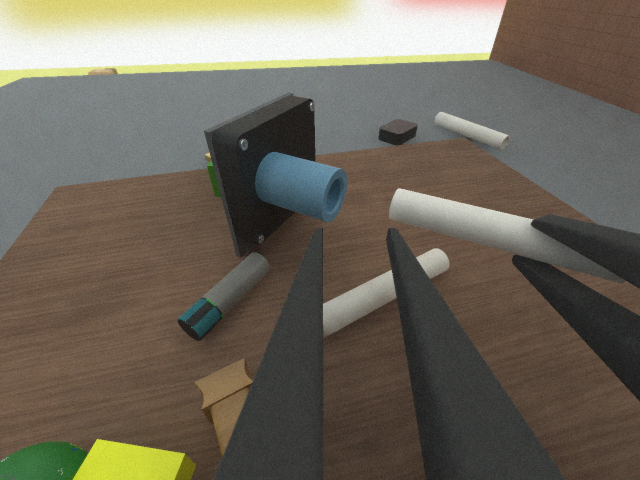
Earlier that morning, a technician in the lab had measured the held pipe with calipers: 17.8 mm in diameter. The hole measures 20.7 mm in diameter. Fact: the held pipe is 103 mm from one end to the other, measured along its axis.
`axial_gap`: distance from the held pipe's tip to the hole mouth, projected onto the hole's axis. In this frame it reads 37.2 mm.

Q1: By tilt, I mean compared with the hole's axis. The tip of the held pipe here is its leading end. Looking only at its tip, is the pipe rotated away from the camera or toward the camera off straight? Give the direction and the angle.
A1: Away from the camera, 2.0°
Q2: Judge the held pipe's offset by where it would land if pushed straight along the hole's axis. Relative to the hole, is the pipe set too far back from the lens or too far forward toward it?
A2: Too far forward toward the lens, 3.1 mm.
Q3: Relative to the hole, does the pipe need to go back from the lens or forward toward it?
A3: Back from the lens, 3.1 mm.
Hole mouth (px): [335, 196]
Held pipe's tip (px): [394, 203]
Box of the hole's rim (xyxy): [327, 179, 342, 212]
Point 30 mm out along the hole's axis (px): [381, 209]
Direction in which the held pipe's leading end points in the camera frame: [-0.86, -0.30, 0.41]
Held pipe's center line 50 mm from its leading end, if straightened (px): [491, 231]
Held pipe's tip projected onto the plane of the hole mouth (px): [335, 187]
